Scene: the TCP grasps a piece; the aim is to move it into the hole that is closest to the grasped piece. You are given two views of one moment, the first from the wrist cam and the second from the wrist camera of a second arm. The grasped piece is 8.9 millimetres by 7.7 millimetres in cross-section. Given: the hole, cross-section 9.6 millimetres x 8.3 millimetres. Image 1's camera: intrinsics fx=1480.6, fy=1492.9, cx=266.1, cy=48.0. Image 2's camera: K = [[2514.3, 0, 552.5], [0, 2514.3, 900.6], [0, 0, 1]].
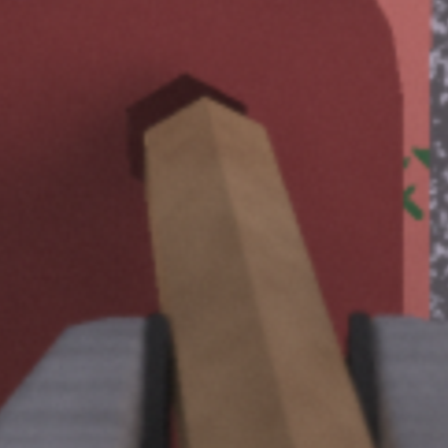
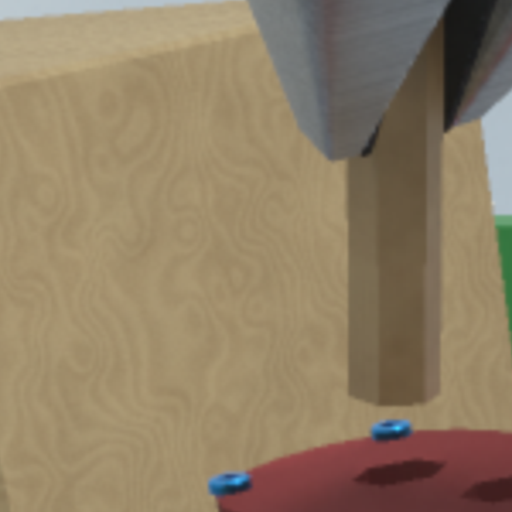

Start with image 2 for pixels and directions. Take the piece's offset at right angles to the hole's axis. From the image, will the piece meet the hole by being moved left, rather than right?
Yes
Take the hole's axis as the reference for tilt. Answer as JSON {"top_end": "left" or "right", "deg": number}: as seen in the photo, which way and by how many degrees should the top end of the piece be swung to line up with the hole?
{"top_end": "left", "deg": 9}
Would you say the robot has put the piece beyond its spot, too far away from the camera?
Yes
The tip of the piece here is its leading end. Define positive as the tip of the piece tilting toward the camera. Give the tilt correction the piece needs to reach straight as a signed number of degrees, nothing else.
3
